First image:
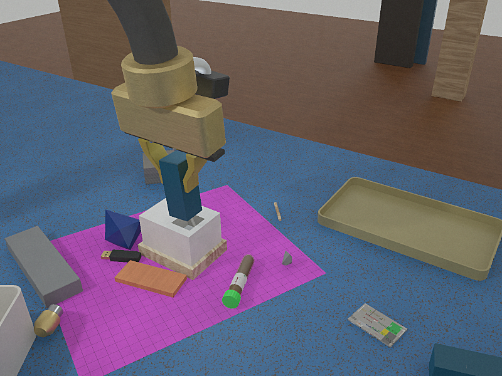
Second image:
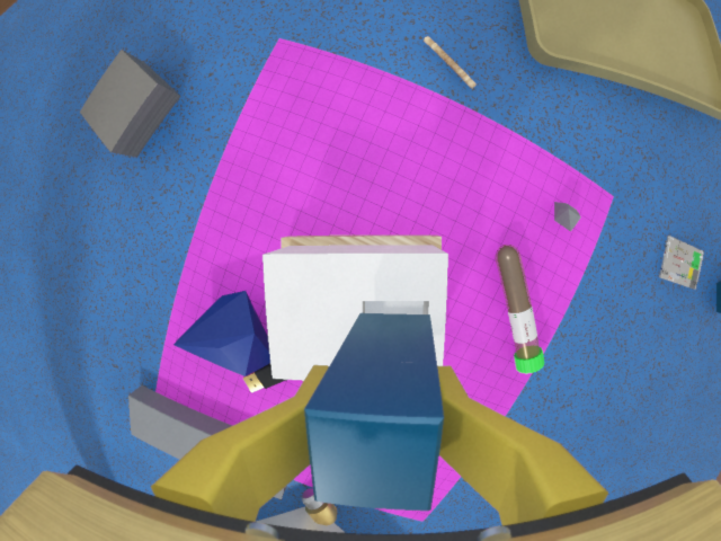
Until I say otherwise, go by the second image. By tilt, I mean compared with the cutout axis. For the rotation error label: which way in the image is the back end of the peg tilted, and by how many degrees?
Left, 5.2°
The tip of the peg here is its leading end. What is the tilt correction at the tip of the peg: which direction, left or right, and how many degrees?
Left, 5.2°
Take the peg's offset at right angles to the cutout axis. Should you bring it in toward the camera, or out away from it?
In toward the camera
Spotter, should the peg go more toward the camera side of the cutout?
Yes
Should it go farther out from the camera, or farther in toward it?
Farther in toward the camera, 1.8 mm.
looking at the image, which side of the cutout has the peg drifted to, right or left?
left
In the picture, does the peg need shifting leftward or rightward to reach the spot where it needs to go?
It needs shifting rightward.
